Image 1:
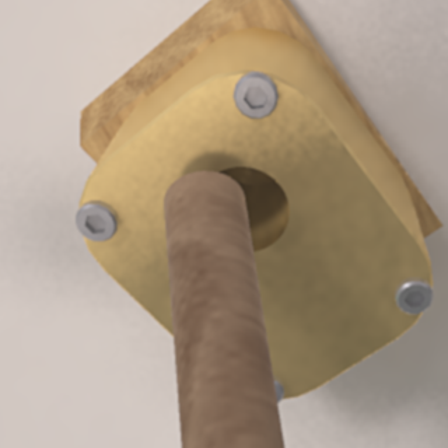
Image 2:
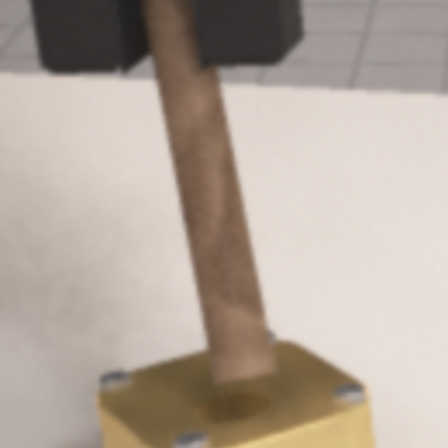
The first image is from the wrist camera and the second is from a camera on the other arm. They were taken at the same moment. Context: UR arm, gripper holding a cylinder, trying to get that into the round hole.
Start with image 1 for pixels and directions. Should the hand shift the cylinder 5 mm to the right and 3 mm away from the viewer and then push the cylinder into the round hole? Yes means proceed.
No. Swing the cylinder's tail end 13° to the left and 18° toward the viewer, pivoting on its tip. Then make that move, and push it straight in.
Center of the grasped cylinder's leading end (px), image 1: (204, 202)
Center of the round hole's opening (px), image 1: (243, 211)
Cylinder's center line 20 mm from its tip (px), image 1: (218, 320)
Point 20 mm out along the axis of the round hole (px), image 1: (233, 277)
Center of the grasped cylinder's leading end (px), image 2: (245, 378)
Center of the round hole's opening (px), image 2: (232, 407)
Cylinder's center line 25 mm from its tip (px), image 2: (217, 231)
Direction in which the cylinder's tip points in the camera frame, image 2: [0.20, 0.98, -0.06]
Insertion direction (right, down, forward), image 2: [0.09, 0.95, 0.30]
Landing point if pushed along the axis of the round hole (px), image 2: (251, 415)
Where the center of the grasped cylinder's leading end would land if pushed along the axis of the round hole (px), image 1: (209, 183)
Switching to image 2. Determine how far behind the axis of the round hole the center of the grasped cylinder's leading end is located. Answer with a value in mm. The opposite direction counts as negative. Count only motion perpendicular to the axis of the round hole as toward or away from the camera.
-5
